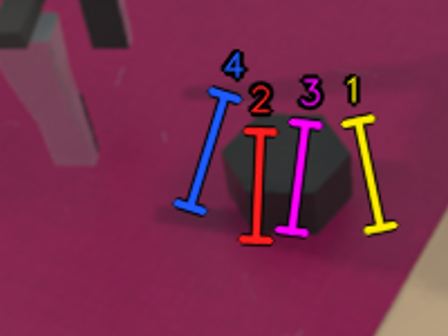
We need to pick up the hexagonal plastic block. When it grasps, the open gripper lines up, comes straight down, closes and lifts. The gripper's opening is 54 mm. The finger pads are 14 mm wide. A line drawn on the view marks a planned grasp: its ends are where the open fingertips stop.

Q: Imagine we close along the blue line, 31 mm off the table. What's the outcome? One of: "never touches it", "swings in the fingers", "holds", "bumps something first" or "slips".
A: never touches it
